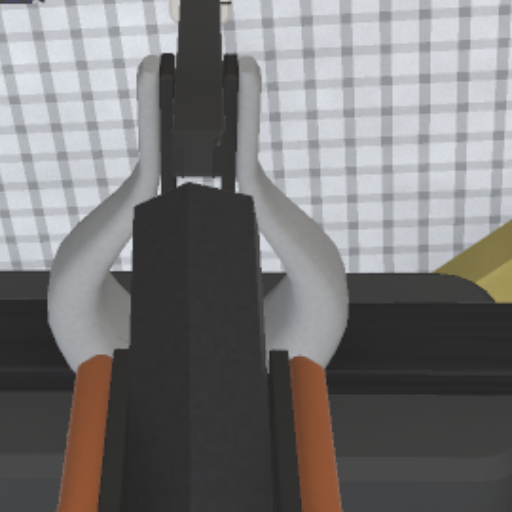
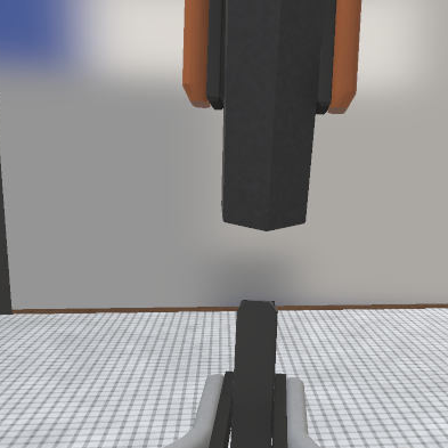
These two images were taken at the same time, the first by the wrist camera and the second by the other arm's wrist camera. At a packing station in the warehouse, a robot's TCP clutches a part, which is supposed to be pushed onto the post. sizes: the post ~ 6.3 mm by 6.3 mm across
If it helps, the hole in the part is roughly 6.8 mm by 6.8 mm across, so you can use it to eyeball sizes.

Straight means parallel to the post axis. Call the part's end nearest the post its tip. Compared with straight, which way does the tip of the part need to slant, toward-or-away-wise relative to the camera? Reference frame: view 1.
Away from the camera

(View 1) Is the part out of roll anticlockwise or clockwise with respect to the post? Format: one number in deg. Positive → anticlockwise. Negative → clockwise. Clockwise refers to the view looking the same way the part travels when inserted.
8

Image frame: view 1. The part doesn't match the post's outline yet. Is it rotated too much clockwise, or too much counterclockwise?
It's rotated too much counterclockwise.

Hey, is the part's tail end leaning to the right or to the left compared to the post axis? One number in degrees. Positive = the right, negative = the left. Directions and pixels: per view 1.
1
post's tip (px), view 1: (198, 159)
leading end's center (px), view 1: (197, 218)
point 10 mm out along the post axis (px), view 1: (197, 201)
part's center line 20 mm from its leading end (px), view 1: (200, 395)
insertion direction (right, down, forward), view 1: [0.01, -0.34, 0.94]
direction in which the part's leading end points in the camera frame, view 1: [-0.01, -0.73, 0.69]
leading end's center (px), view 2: (262, 215)
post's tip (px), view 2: (258, 300)
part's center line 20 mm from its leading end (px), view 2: (269, 83)
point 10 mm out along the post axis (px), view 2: (261, 237)
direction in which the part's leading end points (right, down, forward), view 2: [-0.06, 0.90, 0.43]
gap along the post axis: 13.6 mm
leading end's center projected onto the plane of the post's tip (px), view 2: (258, 300)
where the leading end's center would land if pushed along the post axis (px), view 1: (198, 159)
